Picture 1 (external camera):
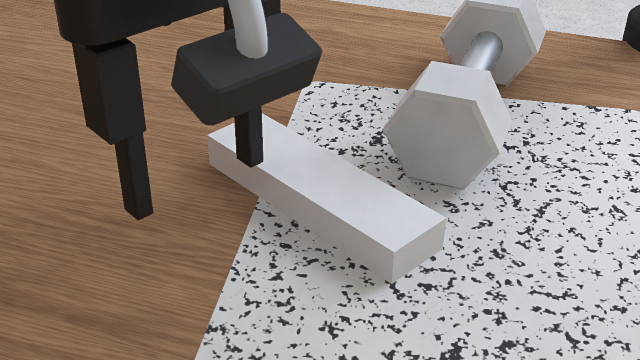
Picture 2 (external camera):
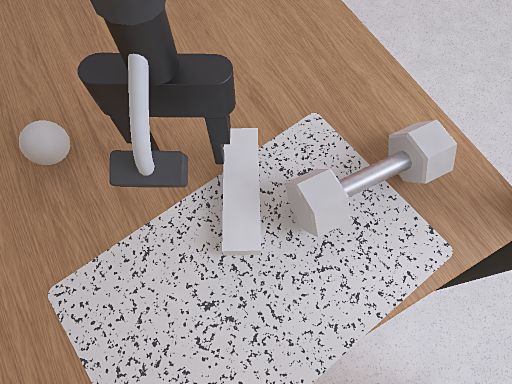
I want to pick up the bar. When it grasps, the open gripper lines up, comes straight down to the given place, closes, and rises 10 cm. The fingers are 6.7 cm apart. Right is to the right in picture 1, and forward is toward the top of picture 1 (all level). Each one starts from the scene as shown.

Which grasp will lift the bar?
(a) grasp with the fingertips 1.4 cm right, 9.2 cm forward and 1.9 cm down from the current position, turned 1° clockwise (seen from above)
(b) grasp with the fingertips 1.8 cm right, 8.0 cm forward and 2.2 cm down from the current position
(b)
